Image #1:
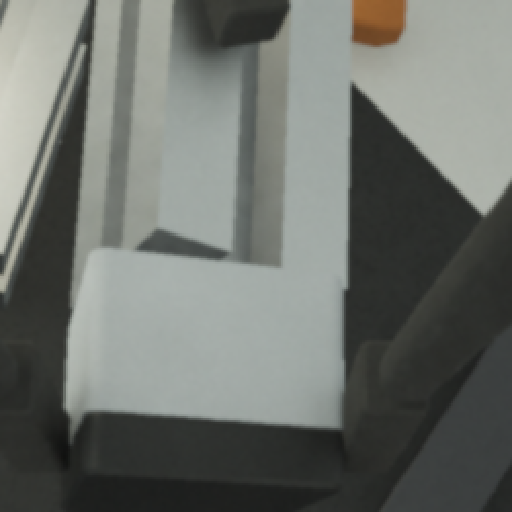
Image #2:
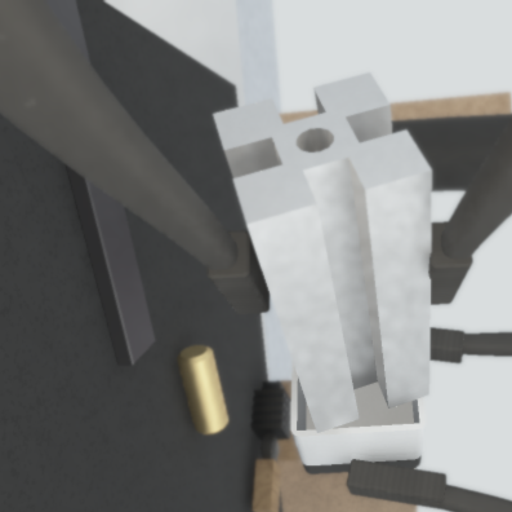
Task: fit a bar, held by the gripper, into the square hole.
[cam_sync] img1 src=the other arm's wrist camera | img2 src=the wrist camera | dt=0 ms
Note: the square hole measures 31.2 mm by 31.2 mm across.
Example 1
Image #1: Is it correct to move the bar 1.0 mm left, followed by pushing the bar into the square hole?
Not yet. Tilt the bar's back end 3° to the near side, pivoting on its tip. Twist it 16° clockwise, as seen from its back end. Then make that move, and push it straight in.
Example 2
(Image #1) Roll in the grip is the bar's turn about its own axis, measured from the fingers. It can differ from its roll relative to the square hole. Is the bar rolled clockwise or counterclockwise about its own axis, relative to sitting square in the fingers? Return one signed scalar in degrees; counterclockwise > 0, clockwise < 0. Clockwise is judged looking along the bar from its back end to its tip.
16
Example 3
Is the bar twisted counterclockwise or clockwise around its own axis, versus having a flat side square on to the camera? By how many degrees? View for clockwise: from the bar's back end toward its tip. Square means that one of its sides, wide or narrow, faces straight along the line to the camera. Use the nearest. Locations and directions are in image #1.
28° counterclockwise
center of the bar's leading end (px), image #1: (202, 298)
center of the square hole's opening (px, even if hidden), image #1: (195, 308)
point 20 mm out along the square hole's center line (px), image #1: (198, 181)
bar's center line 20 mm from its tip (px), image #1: (209, 176)
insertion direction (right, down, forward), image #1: [-0.02, 0.99, -0.17]
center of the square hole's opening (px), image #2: (355, 372)
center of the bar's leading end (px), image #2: (355, 366)
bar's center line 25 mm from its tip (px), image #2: (345, 310)
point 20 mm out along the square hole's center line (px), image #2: (351, 332)
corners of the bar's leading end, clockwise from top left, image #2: (287, 339), (389, 307), (429, 394), (317, 433)
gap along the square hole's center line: 1.6 mm
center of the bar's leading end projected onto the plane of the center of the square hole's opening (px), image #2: (356, 369)
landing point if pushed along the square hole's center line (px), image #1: (202, 308)
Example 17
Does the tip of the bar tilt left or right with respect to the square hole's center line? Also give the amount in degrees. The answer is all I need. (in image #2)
2° right
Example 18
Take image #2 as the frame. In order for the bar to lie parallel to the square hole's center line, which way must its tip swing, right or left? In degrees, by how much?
2° left
